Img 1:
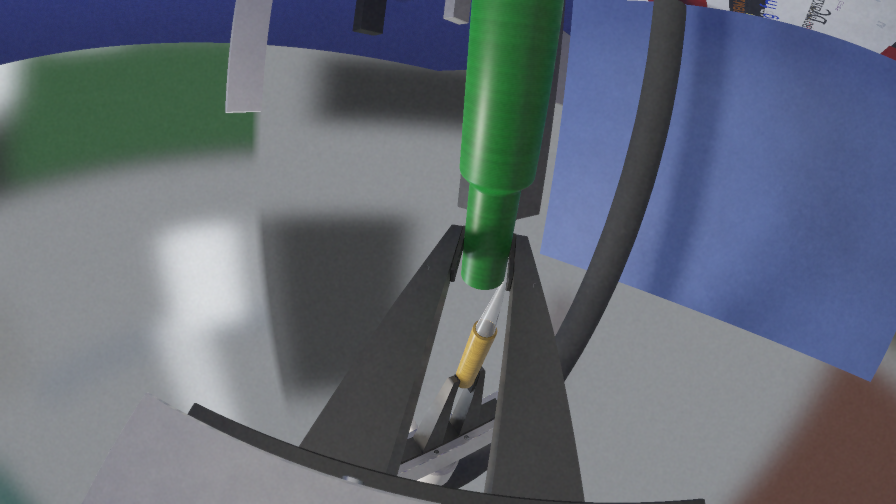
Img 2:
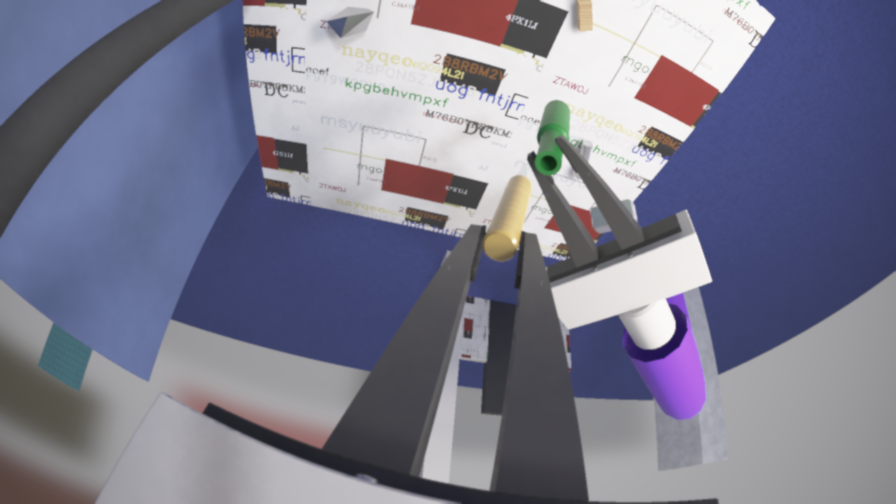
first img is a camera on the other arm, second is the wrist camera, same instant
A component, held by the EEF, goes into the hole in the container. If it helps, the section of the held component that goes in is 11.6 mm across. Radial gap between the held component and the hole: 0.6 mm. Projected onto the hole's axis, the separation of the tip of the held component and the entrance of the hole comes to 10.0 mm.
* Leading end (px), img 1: (505, 279)
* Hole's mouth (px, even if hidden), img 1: (482, 274)
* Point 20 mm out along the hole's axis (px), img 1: (478, 304)
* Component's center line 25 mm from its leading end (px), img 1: (493, 309)
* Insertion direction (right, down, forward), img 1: [0.06, -0.76, -0.64]
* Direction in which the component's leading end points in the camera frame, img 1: [0.15, -0.67, -0.72]
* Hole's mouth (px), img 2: (548, 163)
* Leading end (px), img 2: (526, 164)
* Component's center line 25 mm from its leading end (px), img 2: (523, 175)
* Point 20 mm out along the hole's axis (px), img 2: (546, 175)
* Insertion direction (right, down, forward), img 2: [0.29, -0.62, 0.72]
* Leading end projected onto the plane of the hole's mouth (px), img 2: (528, 159)
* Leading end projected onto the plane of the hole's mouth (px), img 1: (508, 264)
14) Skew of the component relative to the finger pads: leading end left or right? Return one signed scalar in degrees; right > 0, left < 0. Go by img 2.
+4
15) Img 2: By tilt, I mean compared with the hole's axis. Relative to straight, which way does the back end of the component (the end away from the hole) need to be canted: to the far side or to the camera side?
Far side
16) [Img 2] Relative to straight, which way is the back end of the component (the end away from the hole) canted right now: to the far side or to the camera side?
Camera side
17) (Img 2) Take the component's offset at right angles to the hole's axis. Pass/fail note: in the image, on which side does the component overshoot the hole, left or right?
Left
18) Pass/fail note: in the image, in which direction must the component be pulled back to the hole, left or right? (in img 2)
Right
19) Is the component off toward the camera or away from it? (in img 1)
away
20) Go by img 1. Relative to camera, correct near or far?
Near
